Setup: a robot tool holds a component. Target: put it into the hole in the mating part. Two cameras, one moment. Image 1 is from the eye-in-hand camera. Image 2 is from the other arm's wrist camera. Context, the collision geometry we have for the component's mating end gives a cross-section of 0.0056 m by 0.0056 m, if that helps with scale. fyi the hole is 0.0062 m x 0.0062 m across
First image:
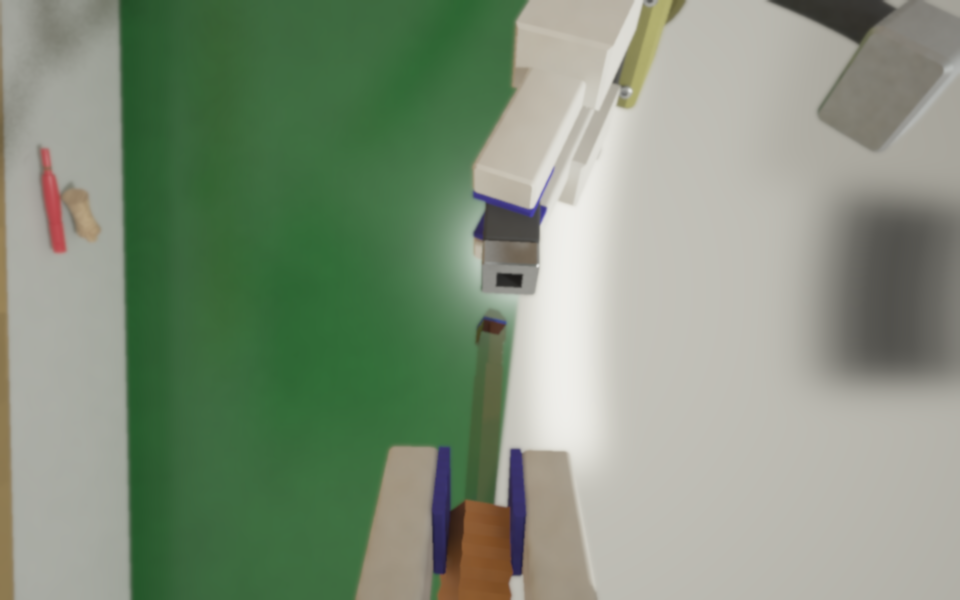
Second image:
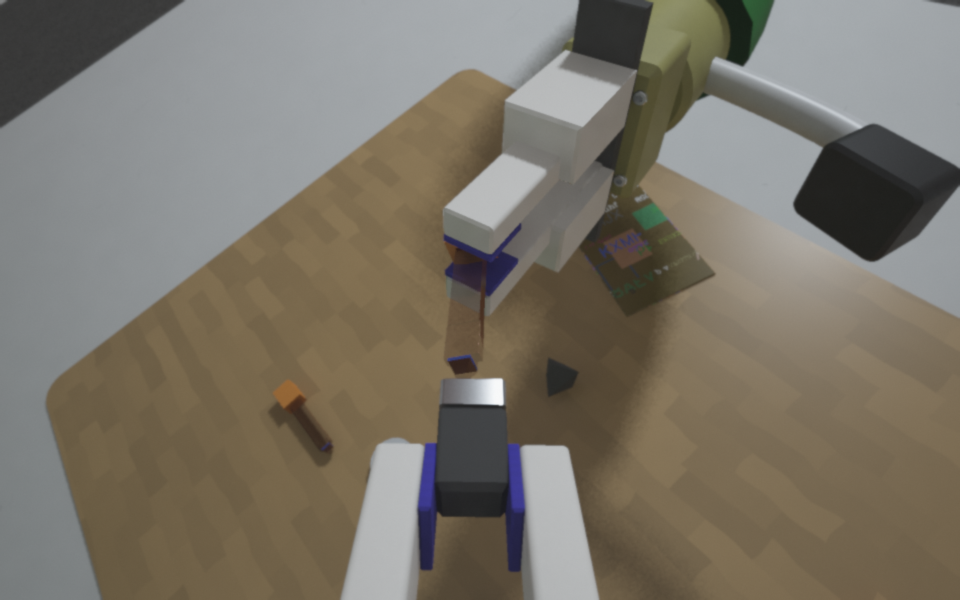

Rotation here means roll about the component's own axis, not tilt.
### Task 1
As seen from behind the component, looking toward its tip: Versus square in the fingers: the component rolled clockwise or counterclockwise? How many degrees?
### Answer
18° clockwise
